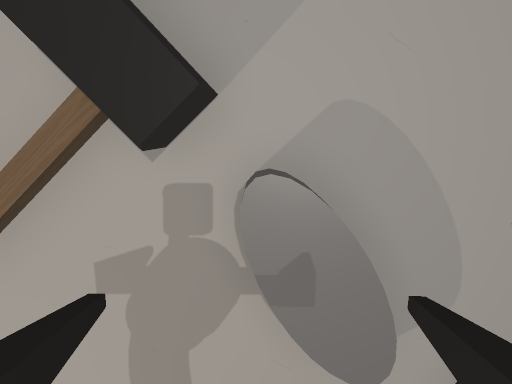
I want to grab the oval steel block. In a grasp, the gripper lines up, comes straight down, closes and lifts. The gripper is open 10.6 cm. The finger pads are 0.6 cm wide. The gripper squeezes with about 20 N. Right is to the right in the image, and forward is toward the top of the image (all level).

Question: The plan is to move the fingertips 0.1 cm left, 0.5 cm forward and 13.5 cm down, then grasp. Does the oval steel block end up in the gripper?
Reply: No.

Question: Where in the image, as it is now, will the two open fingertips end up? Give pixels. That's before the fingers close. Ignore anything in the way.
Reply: (186, 202) and (325, 203)

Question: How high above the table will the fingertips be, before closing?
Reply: 1.7 cm
